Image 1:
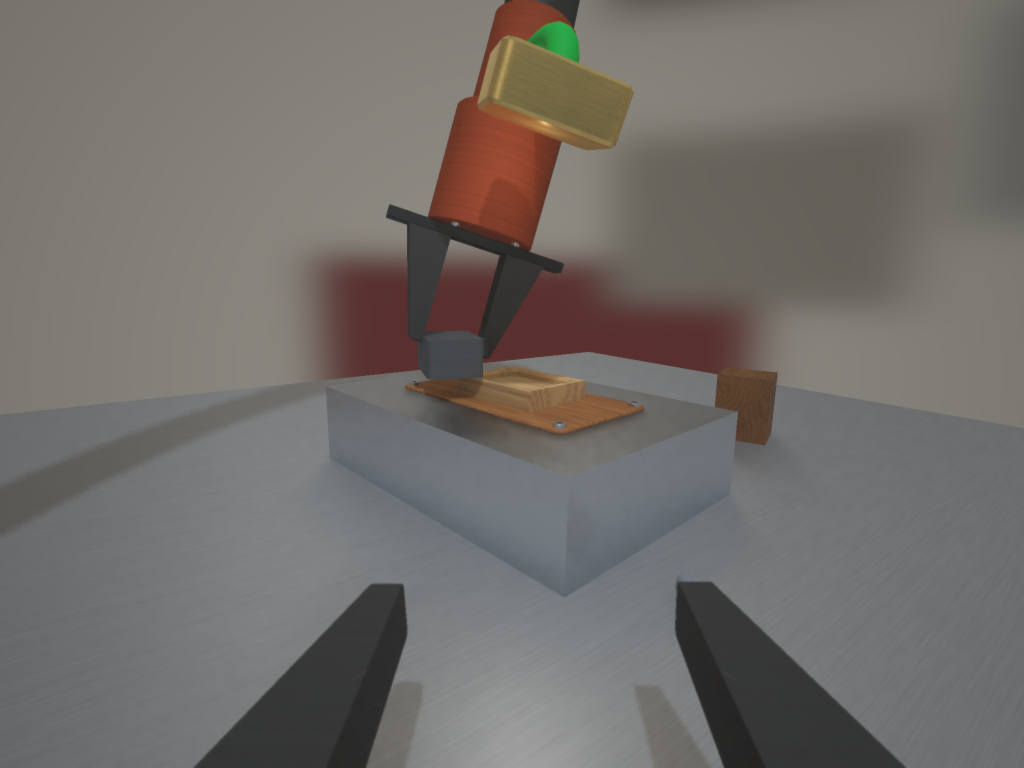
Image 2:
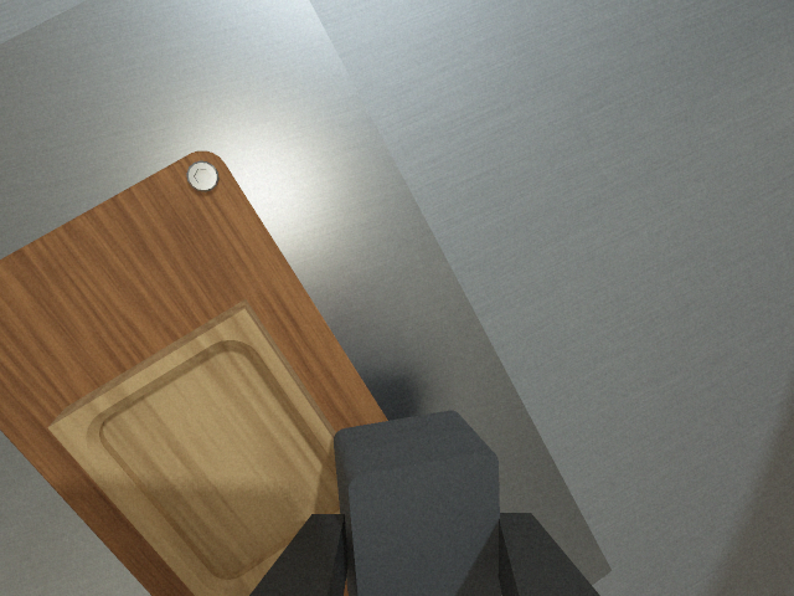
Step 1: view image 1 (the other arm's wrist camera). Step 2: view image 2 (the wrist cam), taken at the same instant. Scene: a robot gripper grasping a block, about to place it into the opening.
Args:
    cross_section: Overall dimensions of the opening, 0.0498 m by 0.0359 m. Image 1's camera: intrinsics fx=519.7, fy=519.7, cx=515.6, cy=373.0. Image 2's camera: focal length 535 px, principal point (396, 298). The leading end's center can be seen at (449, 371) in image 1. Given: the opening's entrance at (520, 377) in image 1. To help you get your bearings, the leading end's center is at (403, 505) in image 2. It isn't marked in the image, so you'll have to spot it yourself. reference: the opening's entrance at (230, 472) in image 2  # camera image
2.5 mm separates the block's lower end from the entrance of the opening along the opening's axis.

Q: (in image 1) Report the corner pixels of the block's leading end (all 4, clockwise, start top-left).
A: (417, 365), (466, 363), (484, 377), (428, 379)
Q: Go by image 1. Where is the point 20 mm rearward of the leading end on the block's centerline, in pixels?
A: (448, 337)
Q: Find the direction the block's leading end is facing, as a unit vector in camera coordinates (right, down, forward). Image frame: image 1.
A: [-0.02, 0.98, 0.19]
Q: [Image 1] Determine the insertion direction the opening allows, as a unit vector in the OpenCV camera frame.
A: [-0.02, 0.98, 0.19]
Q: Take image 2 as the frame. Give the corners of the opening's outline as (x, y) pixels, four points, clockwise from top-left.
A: (85, 432), (237, 339), (353, 506), (223, 593)
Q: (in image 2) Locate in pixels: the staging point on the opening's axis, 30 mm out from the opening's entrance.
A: (221, 559)
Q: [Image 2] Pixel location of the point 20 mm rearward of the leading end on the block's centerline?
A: (429, 558)
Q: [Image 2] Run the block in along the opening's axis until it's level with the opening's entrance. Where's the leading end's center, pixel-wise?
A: (401, 499)
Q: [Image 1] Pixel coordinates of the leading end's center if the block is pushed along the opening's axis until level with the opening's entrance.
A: (449, 375)
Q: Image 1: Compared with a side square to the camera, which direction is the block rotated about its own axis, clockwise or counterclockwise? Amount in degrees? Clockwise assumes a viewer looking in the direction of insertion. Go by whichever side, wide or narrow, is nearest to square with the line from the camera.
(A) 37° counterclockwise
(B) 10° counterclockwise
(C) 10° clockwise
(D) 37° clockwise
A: B
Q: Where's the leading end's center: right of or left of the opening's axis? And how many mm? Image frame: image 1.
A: left, 41.5 mm
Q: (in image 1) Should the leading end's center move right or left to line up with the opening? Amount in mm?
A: right, 41.5 mm
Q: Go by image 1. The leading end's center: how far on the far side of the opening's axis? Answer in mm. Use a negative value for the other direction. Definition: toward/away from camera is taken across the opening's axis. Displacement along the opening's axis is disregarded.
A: 5.2
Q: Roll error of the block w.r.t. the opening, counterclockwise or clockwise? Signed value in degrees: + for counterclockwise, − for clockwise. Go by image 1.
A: -26
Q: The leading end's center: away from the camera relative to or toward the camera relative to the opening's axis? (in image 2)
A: away
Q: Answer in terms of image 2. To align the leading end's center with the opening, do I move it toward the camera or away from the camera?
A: toward
